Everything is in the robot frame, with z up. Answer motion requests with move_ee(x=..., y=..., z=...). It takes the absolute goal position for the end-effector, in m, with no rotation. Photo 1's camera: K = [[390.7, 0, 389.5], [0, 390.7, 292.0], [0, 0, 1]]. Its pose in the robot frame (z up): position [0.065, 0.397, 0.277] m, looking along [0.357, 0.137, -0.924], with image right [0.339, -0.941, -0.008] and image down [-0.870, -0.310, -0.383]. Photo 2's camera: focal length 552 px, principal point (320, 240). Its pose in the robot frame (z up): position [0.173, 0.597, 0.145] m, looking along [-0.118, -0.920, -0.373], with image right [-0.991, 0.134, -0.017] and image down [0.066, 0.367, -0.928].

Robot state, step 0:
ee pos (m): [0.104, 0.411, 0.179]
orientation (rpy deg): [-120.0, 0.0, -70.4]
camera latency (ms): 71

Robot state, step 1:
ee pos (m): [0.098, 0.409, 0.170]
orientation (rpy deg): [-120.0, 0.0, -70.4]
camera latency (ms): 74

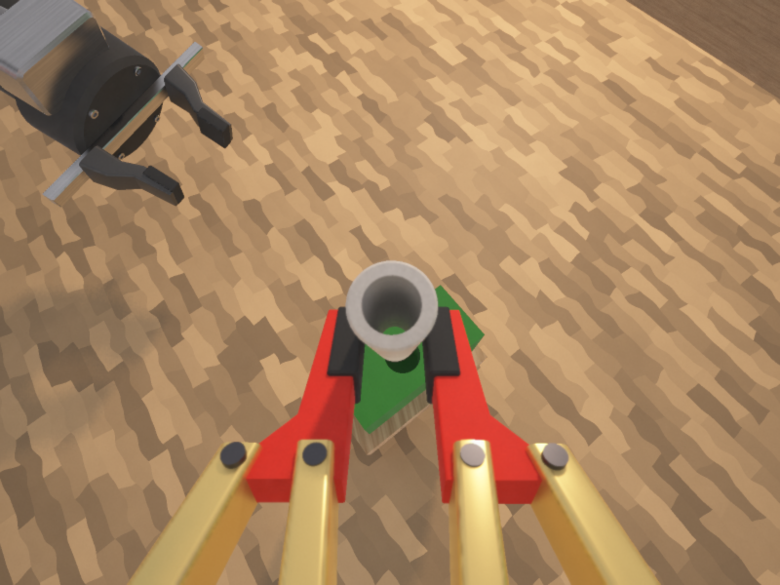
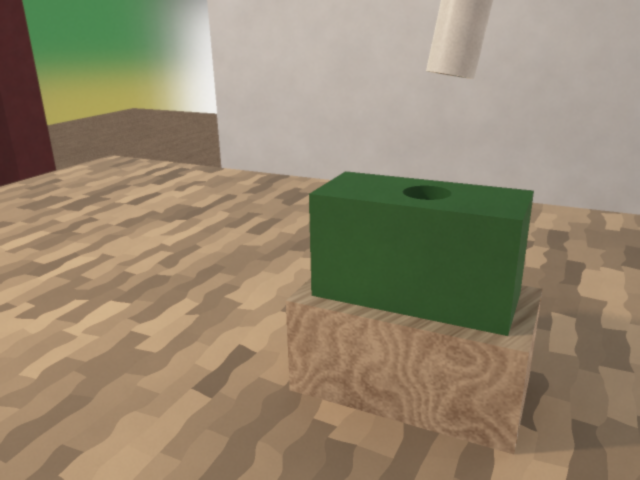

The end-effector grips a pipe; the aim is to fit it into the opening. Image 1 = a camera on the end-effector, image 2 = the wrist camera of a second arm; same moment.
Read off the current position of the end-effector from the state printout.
[0.098, 0.409, 0.170]
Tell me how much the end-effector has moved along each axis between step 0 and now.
[-0.006, -0.002, -0.009]
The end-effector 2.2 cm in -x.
move_ee(x=0.076, y=0.409, z=0.170)
